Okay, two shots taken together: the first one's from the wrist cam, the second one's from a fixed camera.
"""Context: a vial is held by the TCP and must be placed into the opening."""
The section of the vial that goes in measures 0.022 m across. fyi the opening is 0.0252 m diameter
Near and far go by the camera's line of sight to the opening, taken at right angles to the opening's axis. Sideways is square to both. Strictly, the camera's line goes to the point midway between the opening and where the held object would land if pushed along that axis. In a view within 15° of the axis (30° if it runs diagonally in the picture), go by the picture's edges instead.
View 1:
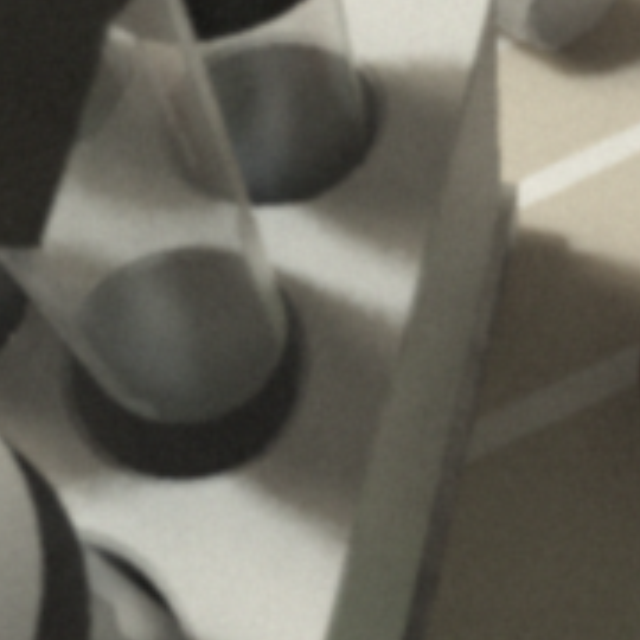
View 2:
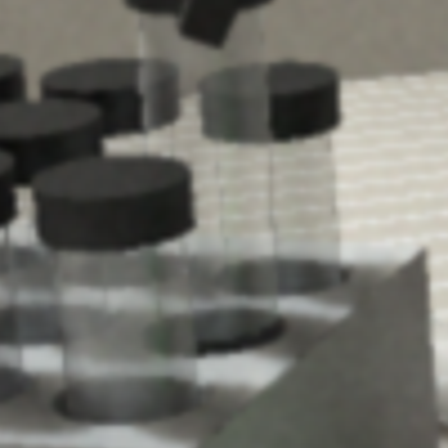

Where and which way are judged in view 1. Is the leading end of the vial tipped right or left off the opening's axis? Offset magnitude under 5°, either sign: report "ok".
ok

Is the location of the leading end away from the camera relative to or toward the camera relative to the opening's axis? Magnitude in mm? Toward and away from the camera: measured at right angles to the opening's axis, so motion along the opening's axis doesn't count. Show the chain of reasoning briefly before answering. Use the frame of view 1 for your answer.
View 1: leading end at [182, 325], opening at [177, 358]
View 2: leading end at [218, 321], opening at [213, 331]
Let g be the gap along the axis, d the offset away from view 1's camera, and s the offset to the right in view 1
s ≈ 2.3 mm
In view 1 it looks 2.7 mm out along the axis: 0.45 g + 0.89 d - 0.02 s = 2.7
In view 2 it looks 1.7 mm out along the axis: 0.95 g + 0.3 d + 0.13 s = 1.7
Solving: g = 0.6 mm, d = 2.8 mm
Answer: Away, 2.8 mm

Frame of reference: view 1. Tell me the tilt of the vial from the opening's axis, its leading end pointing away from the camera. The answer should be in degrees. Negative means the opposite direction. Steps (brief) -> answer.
Leading end at [182, 325]
30 mm back along its center line: [105, 185]
If it were straight, that would be at [94, 177]
The difference has a component of 11.8 px toward the camera
At about 9.15 px/mm, that's 11.8 / 9.15 = 1.3 mm
Its back end leans asin(1.3 / 30) = 2° that way, so its leading end points away from the camera
Answer: 2
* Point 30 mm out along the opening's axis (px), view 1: [87, 216]
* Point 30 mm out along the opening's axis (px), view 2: [199, 171]
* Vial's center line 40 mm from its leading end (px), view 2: [206, 109]
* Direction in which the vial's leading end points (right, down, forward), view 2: [0.02, 0.95, 0.33]
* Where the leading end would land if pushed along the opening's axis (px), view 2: [218, 325]
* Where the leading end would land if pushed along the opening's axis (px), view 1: [183, 328]
